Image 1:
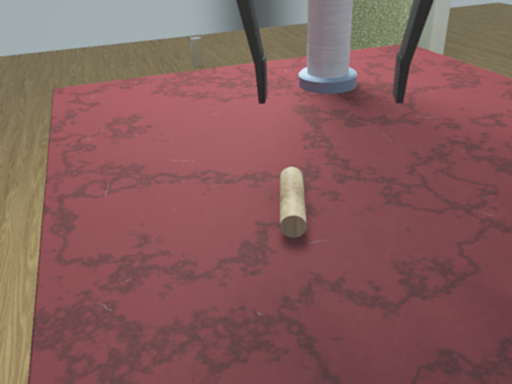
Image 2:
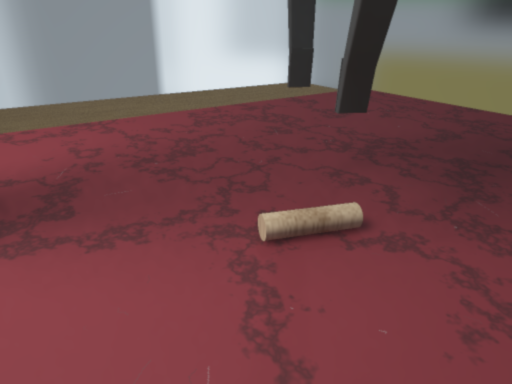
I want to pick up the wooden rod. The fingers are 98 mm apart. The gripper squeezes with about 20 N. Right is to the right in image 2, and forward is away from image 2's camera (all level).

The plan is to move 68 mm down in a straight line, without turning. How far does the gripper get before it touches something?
All the way
